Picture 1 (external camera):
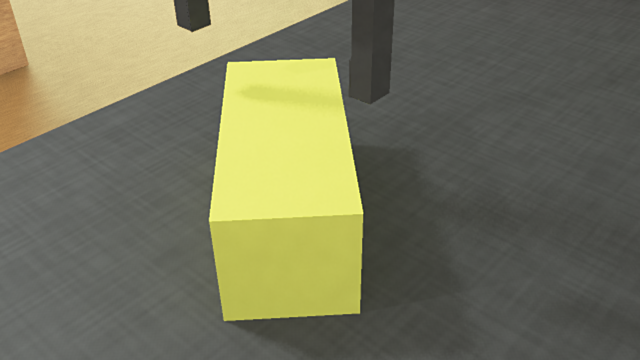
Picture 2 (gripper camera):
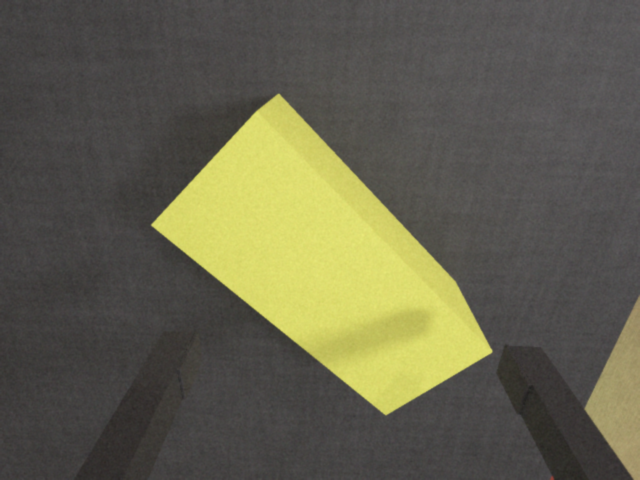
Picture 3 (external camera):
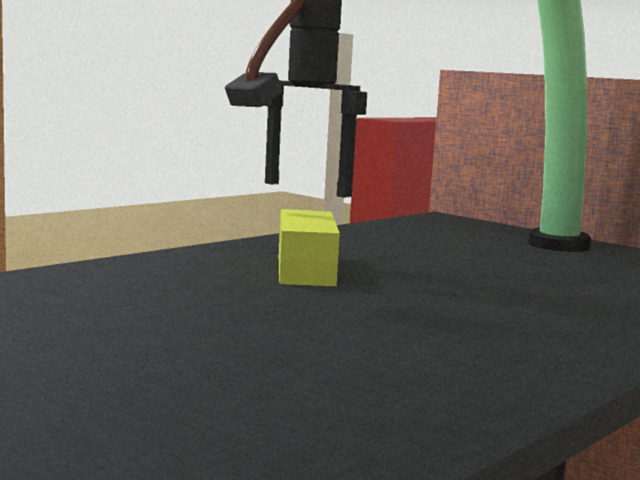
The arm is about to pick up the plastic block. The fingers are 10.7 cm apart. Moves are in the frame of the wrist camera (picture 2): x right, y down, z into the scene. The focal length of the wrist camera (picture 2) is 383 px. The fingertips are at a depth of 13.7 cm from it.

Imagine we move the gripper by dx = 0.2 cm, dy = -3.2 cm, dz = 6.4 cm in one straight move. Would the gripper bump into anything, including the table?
Yes.

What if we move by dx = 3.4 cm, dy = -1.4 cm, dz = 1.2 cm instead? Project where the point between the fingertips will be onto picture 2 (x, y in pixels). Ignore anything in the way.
(434, 306)

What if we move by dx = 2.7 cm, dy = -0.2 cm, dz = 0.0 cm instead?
(425, 347)
